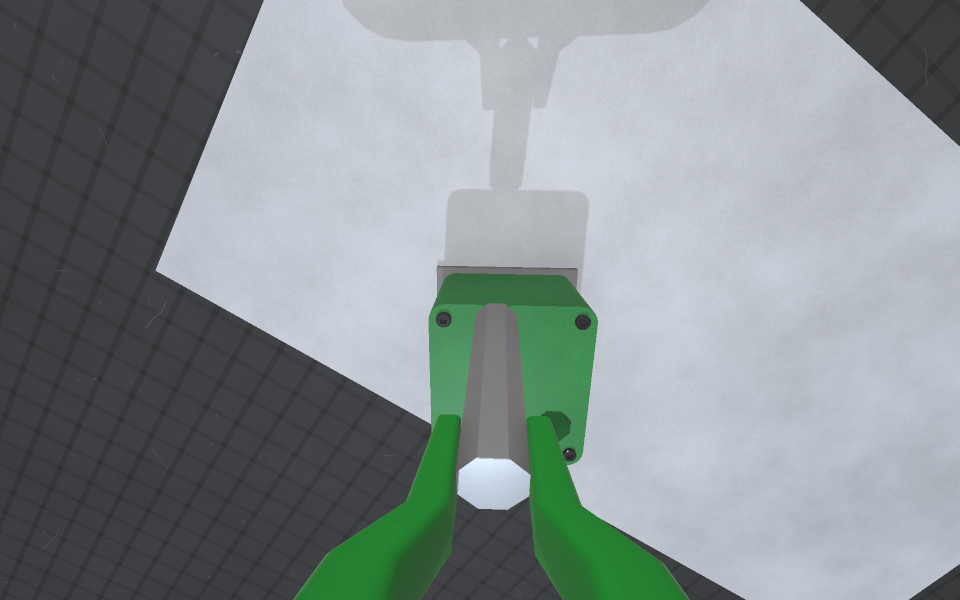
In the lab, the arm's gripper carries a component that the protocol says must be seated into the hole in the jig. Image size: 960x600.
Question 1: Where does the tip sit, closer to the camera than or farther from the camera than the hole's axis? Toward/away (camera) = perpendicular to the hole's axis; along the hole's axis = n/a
Closer

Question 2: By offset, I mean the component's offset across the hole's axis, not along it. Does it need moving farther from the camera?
Yes.

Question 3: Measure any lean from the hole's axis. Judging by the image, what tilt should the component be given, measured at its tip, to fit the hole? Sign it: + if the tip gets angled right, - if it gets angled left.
-3°

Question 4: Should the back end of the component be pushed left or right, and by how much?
Right, 3°

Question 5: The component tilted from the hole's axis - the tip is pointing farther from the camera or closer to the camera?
Closer
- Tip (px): (496, 321)
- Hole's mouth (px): (552, 426)
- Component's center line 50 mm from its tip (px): (493, 437)
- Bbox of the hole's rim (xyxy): [534, 411, 570, 441]
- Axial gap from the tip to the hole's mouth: 9.6 mm
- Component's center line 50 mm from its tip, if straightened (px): (502, 410)
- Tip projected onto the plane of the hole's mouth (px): (495, 311)
